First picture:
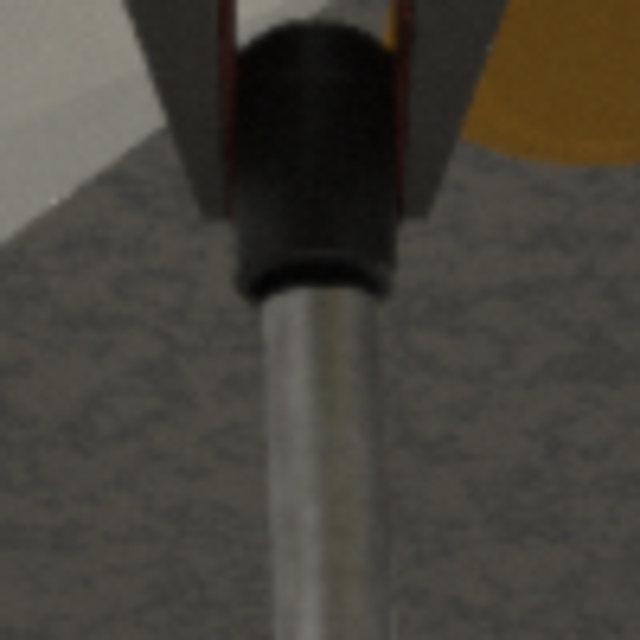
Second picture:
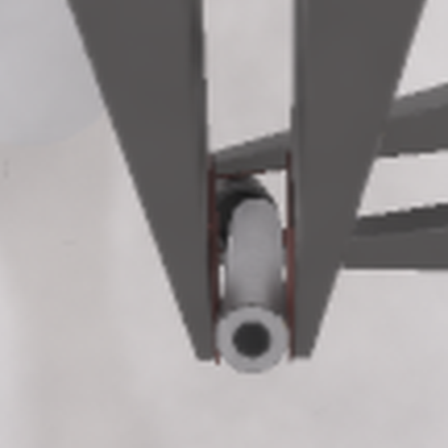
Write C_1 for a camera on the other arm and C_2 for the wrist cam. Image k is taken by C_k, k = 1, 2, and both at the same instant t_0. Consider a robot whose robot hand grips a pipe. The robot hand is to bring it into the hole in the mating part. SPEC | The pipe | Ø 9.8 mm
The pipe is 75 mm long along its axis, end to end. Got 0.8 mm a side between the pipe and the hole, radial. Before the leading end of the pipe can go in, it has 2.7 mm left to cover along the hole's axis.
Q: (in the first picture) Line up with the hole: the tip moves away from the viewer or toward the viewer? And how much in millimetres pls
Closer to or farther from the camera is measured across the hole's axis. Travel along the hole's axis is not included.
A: 2 mm away

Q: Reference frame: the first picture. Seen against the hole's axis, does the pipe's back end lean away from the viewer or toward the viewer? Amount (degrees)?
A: 6° away

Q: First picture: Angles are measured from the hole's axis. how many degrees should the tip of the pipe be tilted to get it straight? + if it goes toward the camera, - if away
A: -6°
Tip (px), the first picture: (320, 305)
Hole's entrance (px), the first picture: (314, 288)
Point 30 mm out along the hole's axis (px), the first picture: (313, 630)
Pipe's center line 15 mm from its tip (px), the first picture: (328, 478)
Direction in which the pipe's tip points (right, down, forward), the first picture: [-0.03, -0.93, 0.36]
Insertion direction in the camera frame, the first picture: [0.02, -0.89, 0.45]
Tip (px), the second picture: (256, 223)
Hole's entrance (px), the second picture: (242, 219)
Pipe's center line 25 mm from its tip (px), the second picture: (255, 252)
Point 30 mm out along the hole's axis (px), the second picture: (255, 246)
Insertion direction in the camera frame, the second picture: [-0.07, -0.23, 0.97]
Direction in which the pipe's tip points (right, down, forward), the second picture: [0.02, -0.29, 0.96]
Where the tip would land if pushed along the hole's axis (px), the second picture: (255, 221)
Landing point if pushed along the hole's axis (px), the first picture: (320, 276)

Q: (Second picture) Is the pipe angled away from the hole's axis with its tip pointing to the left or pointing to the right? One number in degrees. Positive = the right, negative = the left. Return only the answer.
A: 5
